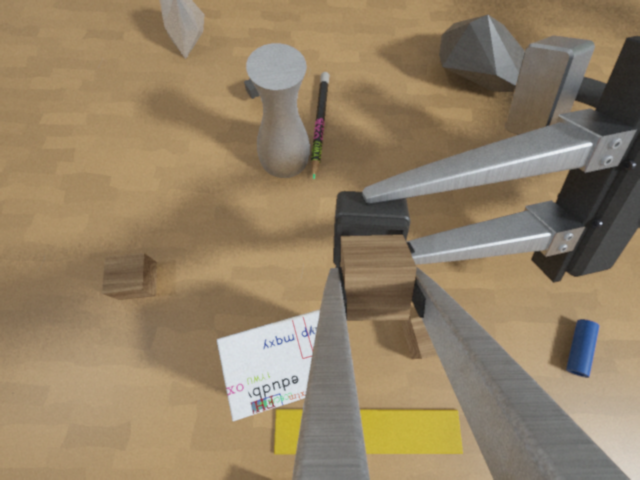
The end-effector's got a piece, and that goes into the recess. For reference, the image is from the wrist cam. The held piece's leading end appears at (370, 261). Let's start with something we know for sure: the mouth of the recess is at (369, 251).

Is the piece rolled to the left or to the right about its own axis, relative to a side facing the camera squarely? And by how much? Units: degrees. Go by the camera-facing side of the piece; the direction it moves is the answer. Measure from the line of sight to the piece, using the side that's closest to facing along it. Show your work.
Across its leading end, its midline runs from (340, 261) to (399, 260)
Square to the camera, that would run from (341, 267) to (399, 254)
So it's rolled about 14° to the right
So: 14 degrees right
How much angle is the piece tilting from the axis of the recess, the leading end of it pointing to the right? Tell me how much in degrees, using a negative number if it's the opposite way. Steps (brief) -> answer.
Leading end at (370, 261)
20 mm back along its center line: (377, 291)
If it were straight, that would be at (371, 297)
The difference has a component of 6.4 px to the right
At about 2.71 px/mm, that's 6.4 / 2.71 = 2.4 mm
Its rear end leans asin(2.4 / 20) = 7° that way, so its leading end points to the left
So: -7
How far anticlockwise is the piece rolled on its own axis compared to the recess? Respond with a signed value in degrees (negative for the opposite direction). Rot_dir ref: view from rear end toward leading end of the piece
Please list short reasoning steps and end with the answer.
Across its leading end, its midline runs from (340, 261) to (399, 260)
Matched to the recess, that would run from (340, 261) to (399, 261)
So it's rolled about 2° anticlockwise
So: 2
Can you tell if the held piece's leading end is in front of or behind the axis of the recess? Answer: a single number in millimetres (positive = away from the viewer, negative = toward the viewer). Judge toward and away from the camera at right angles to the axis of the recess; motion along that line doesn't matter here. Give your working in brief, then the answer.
Leading end at (370, 261), recess at (369, 251)
Gap along the axis ≈ 11.3 mm
Pushed straight in, it lands at (369, 243)
Its miss has a component of 7.6 px toward the viewer
Scale that way ≈ 1.68 px/mm
Offset = 7.6 / 1.68 = 4.5 mm
So: -4.5
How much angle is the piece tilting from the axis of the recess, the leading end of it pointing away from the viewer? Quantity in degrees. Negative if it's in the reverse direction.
9
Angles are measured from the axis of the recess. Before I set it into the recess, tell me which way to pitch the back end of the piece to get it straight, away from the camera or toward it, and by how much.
Away from the camera by 9°
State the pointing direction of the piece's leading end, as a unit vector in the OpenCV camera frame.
[-0.01, -0.52, 0.85]
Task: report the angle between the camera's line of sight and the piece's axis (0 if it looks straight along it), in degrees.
35
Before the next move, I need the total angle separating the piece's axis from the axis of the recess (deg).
11
